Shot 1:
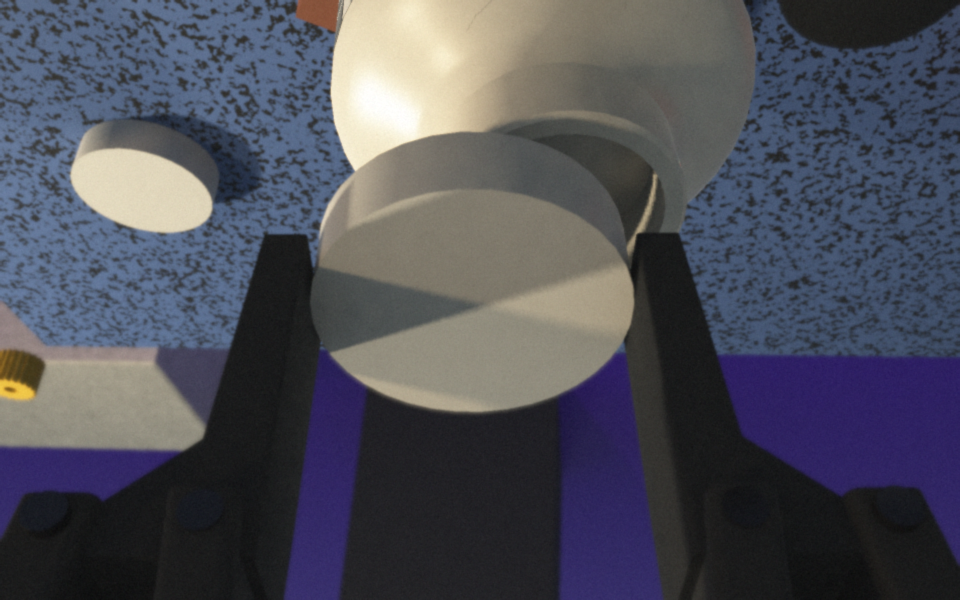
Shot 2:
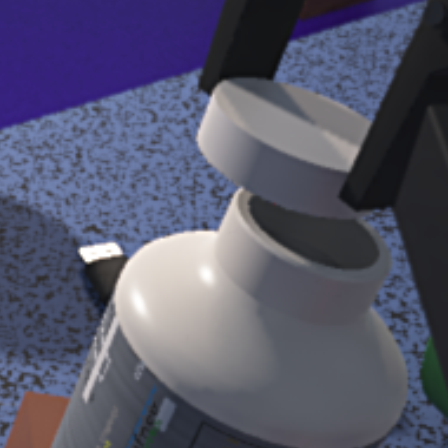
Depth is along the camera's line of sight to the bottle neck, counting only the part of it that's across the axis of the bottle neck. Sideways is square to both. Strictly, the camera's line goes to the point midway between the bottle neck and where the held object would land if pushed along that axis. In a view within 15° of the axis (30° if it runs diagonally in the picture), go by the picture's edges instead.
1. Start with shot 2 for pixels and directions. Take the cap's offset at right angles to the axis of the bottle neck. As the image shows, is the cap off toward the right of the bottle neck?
No
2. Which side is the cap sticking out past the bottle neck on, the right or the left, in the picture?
left
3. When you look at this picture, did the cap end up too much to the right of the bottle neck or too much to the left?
left
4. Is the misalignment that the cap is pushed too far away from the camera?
Yes
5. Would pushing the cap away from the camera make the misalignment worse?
Yes
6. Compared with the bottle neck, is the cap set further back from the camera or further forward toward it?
Further back
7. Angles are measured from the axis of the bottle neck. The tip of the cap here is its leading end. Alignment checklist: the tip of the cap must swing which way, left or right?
left
